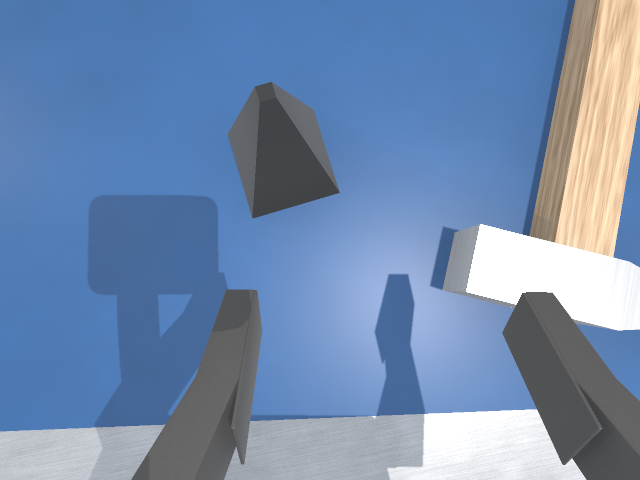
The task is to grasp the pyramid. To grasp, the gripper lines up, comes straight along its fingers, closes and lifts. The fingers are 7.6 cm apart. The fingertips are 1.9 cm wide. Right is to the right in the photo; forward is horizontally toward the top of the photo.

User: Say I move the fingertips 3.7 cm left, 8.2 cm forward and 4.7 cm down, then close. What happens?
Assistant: It's held firmly, and lifts cleanly.
